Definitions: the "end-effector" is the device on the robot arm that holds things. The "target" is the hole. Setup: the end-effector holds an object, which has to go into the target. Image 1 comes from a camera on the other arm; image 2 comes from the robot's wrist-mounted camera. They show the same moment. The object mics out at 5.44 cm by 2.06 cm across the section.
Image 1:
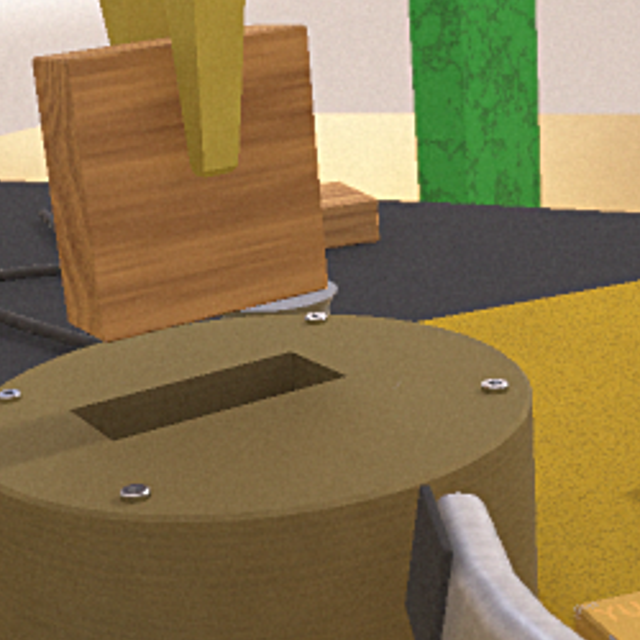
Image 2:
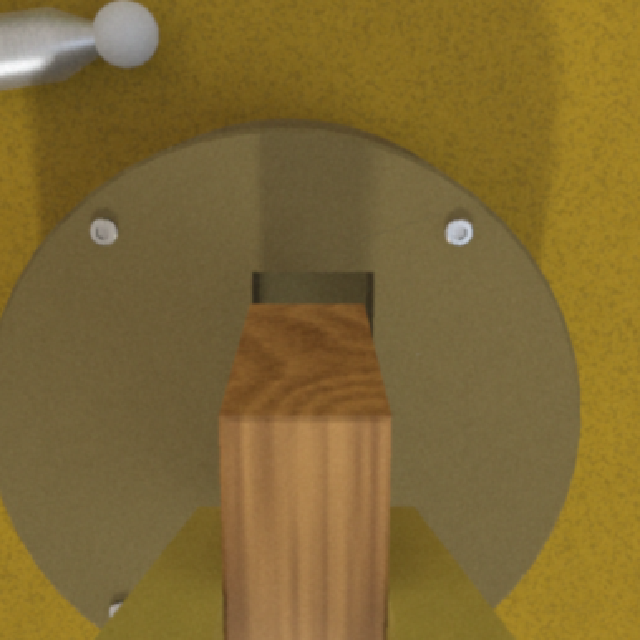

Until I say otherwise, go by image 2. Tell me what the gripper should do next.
It's lined up and straight, so push it straight in.
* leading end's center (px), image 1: [199, 306]
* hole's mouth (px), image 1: [208, 393]
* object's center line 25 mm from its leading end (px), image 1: [187, 195]
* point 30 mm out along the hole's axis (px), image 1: [195, 265]
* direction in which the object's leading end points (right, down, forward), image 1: [0.11, 0.95, 0.28]
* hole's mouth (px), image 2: [312, 408]
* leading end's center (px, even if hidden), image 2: [307, 444]
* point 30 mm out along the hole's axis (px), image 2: [312, 468]
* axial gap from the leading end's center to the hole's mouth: 21 mm
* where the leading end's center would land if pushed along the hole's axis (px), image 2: [307, 405]
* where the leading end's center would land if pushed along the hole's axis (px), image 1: [208, 394]
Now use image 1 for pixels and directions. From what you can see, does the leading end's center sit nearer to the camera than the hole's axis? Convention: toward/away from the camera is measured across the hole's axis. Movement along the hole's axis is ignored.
yes
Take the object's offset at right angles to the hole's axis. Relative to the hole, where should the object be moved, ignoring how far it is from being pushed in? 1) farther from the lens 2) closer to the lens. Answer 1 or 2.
1
